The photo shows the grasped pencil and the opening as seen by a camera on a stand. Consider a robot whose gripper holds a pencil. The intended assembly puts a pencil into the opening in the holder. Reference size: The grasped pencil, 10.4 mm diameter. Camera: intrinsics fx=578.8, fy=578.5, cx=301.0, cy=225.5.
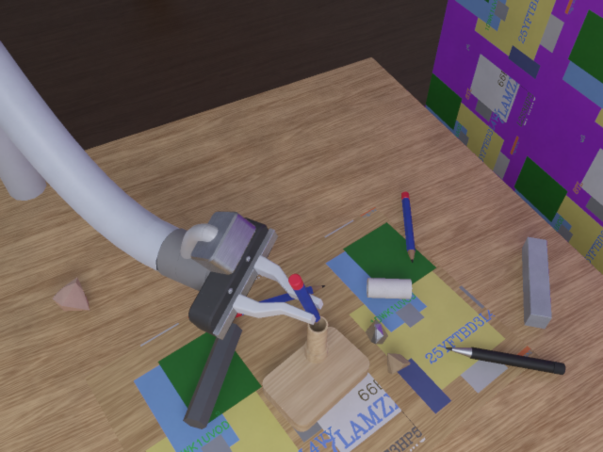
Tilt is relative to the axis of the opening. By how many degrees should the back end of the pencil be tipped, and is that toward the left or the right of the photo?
11°, toward the right.
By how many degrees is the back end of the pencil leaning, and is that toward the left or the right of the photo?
11°, toward the left.
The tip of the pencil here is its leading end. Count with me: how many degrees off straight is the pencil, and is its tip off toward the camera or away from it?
13 degrees, away from the camera.
